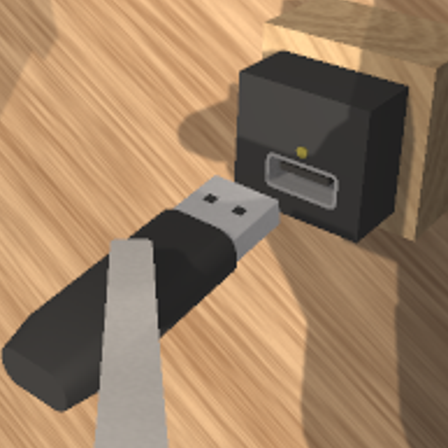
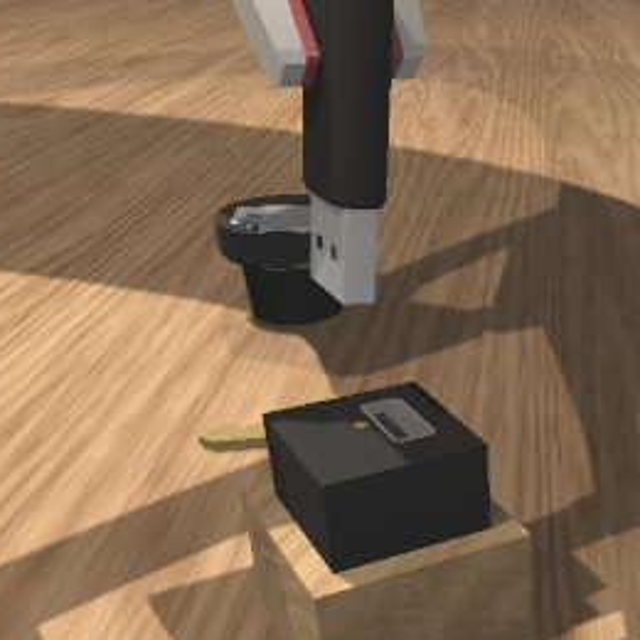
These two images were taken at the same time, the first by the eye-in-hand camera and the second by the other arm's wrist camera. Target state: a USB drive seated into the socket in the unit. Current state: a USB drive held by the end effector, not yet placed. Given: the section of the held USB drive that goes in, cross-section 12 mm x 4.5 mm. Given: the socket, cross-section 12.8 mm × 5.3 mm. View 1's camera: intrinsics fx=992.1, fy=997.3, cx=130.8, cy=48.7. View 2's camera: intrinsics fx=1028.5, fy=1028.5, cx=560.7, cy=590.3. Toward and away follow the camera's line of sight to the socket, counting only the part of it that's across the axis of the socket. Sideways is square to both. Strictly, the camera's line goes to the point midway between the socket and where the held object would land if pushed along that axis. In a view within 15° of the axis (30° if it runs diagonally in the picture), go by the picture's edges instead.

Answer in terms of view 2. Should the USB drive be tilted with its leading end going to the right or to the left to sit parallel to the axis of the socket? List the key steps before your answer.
Leading end at (342, 290)
30 mm back along its center line: (347, 37)
If it were straight, that would be at (313, 36)
The difference has a component of 33.6 px to the right
At about 8.7 px/mm, that's 33.6 / 8.7 = 3.9 mm
Its back end leans asin(3.9 / 30) = 7° that way, so its leading end points to the left
So: Right
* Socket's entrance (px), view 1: (300, 180)
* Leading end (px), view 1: (247, 198)
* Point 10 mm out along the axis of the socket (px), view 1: (268, 202)
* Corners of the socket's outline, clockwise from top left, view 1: (270, 155), (334, 178), (332, 206), (268, 182)
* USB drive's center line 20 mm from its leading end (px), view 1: (165, 267)
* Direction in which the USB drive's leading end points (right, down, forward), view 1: [0.66, -0.39, 0.65]
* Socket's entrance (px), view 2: (397, 419)
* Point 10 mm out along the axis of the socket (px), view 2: (391, 353)
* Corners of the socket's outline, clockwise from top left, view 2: (363, 406), (396, 399), (432, 432), (398, 440)
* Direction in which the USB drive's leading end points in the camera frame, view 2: [-0.13, 0.85, 0.52]
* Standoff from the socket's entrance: 19.2 mm
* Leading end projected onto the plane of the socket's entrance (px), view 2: (357, 422)
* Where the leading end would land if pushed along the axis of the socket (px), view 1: (312, 155)
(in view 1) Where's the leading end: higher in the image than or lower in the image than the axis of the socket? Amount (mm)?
2.4 mm higher
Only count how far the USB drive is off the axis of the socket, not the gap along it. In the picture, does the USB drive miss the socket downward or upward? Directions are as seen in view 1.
It misses upward in the picture.
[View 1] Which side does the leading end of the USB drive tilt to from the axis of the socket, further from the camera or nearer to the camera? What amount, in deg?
6 deg nearer
